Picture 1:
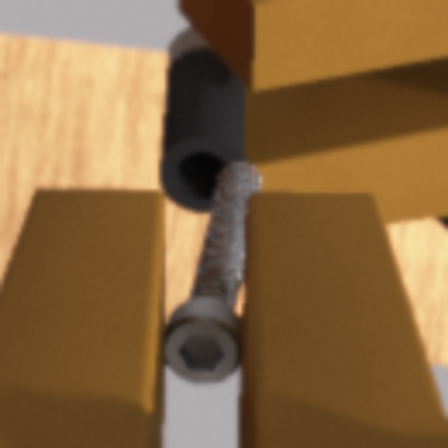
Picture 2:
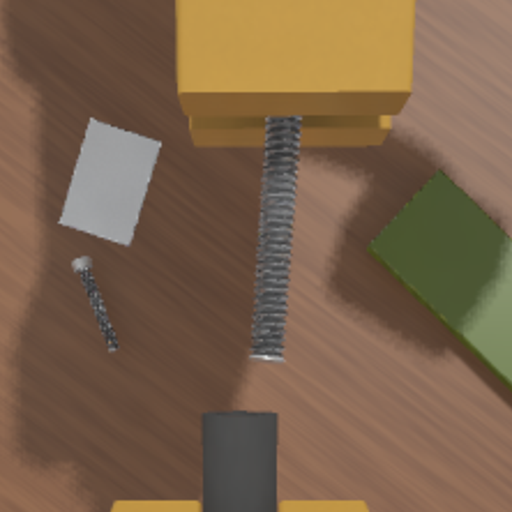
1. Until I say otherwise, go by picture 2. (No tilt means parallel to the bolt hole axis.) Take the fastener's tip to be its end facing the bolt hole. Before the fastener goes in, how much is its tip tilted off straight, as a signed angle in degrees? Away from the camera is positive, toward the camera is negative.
-6°
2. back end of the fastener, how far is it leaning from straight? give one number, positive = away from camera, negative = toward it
+6°
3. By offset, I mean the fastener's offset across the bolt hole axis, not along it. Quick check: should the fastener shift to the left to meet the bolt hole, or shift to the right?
It should shift to the left.
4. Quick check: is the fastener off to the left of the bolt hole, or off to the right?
It's off to the right.
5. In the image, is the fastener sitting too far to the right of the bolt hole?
Yes
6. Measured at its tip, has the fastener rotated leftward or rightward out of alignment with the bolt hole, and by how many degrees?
Leftward, 4°
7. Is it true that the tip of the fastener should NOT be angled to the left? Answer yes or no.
yes
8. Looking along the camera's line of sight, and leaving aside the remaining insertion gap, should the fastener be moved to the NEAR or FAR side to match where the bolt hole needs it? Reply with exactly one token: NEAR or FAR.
FAR
